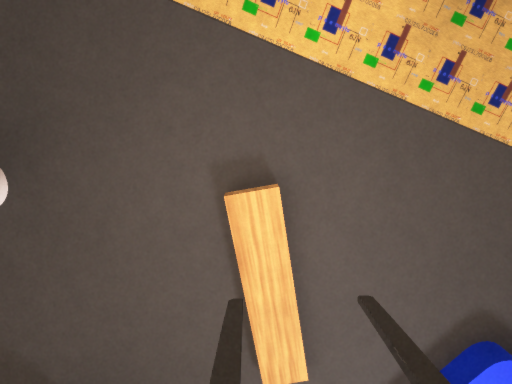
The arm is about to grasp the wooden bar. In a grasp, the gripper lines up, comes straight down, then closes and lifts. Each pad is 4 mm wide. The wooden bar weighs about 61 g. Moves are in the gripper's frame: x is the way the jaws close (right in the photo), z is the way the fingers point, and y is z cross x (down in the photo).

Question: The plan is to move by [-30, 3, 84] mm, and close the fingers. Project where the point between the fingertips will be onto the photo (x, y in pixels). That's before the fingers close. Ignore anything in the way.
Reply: [243, 236]

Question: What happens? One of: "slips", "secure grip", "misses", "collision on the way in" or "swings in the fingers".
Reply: collision on the way in

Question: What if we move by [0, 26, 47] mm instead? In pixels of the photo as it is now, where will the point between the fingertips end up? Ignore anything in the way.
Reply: [285, 287]

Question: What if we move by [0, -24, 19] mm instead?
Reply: [295, 238]

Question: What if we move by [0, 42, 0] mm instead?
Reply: [297, 368]

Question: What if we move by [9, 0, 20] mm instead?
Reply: [308, 276]
